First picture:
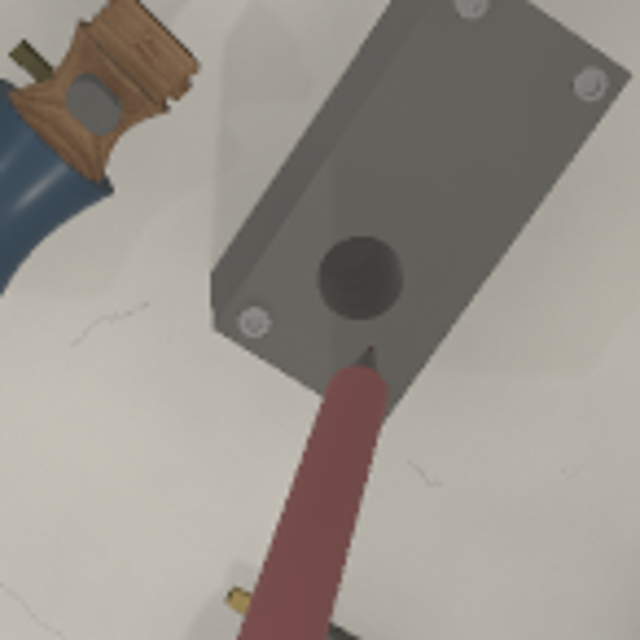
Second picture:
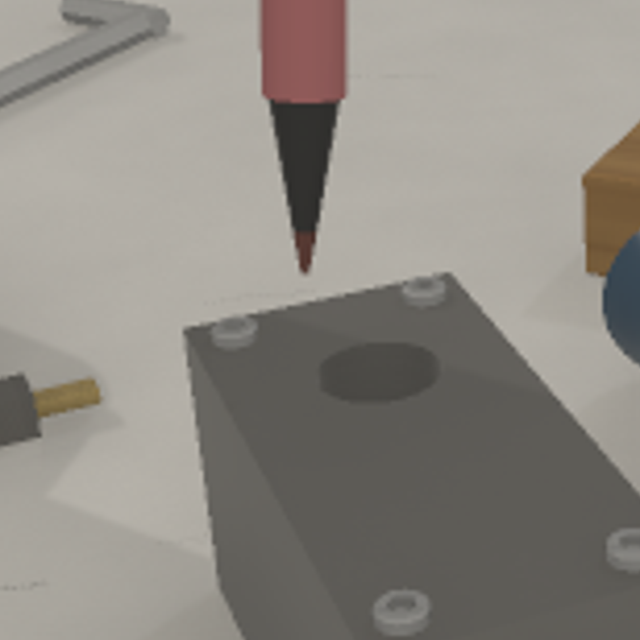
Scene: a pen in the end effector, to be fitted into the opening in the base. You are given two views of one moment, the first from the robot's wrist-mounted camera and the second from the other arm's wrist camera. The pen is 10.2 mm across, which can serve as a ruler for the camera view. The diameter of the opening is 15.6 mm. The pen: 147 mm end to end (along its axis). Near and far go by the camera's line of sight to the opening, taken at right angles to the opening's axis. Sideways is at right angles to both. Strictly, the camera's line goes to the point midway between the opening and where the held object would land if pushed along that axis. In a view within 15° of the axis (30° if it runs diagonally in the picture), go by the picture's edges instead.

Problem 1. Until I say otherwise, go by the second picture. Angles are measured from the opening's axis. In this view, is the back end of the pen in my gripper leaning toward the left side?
No
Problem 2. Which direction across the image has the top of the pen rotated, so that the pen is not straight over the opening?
Right
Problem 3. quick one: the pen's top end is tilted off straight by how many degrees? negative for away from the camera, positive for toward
-11°
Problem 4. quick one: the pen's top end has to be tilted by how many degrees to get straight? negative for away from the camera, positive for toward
+11°
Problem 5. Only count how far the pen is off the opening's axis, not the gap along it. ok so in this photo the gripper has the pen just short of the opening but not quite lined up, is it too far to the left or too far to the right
too far to the left
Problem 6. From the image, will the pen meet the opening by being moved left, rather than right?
No
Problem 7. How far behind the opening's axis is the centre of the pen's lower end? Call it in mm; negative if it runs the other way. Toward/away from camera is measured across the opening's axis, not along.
5.8
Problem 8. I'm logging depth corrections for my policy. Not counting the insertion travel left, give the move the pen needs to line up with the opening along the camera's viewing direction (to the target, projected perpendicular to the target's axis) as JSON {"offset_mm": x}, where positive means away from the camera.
{"offset_mm": -5.8}
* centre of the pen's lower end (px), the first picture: [371, 348]
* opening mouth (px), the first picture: [360, 278]
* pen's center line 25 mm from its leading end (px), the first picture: [355, 400]
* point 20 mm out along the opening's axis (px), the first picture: [372, 307]
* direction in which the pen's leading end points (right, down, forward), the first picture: [0.17, -0.37, 0.91]
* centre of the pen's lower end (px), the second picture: [305, 273]
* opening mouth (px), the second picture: [378, 371]
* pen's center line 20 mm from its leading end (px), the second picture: [304, 114]
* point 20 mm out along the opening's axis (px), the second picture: [365, 226]
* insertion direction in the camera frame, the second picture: [0.03, 0.89, 0.46]
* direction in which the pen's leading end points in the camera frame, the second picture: [-0.04, 0.96, 0.26]
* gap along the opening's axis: 11.6 mm
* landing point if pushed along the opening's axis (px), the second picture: [313, 356]
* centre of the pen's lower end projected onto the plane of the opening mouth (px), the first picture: [364, 330]
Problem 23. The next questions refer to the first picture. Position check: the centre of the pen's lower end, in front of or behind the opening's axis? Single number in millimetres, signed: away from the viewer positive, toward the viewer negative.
9.3
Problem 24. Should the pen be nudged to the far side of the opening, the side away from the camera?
No
